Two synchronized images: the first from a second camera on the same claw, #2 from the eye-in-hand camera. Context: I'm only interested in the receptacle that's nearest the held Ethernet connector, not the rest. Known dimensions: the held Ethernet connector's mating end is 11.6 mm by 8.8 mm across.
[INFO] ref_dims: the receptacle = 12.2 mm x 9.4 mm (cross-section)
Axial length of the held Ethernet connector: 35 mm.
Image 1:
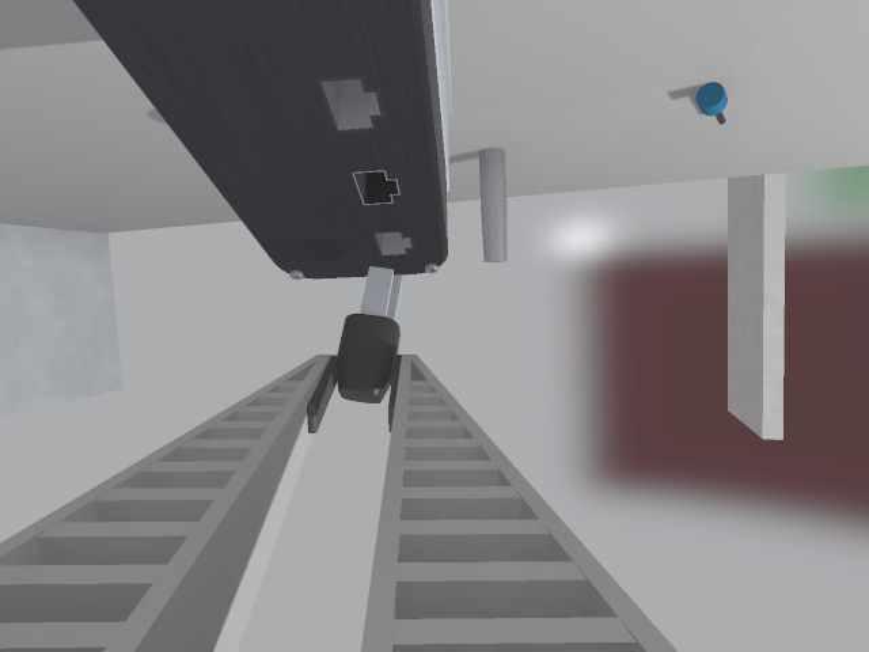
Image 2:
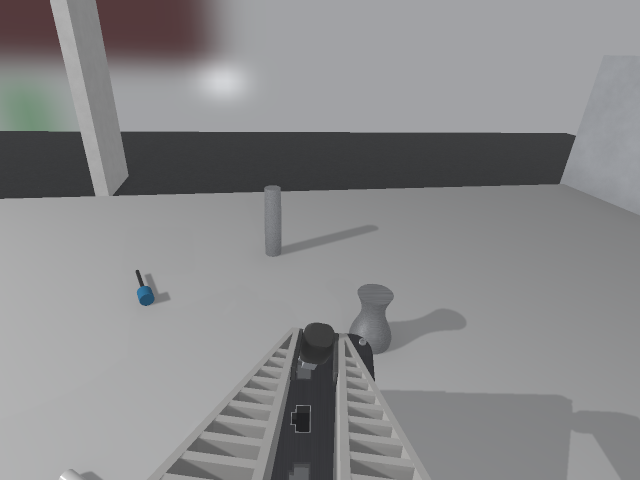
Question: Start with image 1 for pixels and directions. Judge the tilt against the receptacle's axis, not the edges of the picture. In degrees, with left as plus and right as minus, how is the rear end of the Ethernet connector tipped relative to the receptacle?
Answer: +8.1°
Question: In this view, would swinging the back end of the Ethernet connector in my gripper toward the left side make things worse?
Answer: Yes
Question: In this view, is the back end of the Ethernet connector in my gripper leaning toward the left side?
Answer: Yes
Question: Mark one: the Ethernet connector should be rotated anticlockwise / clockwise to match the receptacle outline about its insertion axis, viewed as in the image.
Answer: anticlockwise
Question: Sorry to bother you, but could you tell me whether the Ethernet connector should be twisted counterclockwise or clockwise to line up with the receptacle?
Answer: Counterclockwise
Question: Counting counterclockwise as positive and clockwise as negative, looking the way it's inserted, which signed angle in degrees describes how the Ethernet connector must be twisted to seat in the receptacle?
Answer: 6.0°
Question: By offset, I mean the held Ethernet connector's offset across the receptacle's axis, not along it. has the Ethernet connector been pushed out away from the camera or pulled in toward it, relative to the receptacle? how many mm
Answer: pushed out away from the camera, 2 mm
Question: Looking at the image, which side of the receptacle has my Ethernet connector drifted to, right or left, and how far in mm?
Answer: Left, 2 mm
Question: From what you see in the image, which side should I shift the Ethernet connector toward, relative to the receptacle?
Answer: The right
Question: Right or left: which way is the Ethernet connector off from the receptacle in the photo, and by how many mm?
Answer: Left, 2 mm
